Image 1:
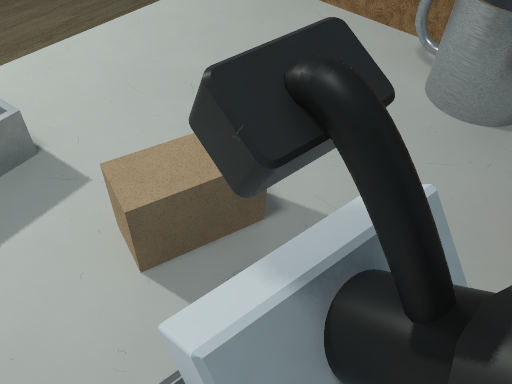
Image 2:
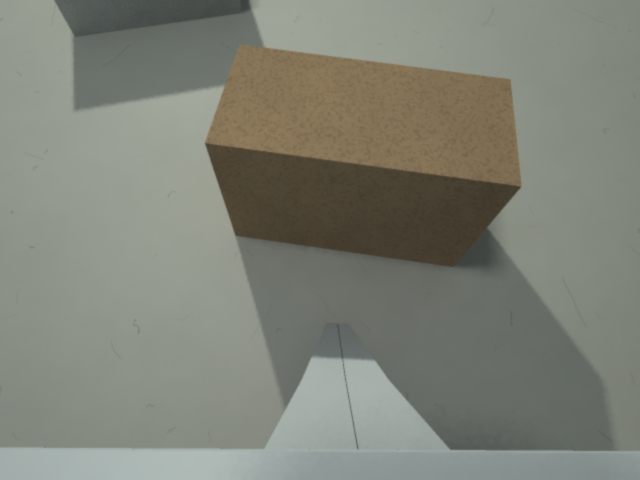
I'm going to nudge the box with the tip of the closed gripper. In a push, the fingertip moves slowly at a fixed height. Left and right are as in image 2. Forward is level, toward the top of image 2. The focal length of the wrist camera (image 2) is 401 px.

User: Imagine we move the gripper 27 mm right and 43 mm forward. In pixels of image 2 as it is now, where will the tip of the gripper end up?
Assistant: (406, 216)

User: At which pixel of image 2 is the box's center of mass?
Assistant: (356, 166)

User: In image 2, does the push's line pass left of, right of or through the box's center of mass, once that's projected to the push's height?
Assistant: Right of it

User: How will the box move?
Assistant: It slides, and turns counterclockwise by about 20° (seen from above).

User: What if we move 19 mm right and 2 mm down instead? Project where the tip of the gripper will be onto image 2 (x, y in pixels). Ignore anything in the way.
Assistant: (393, 330)
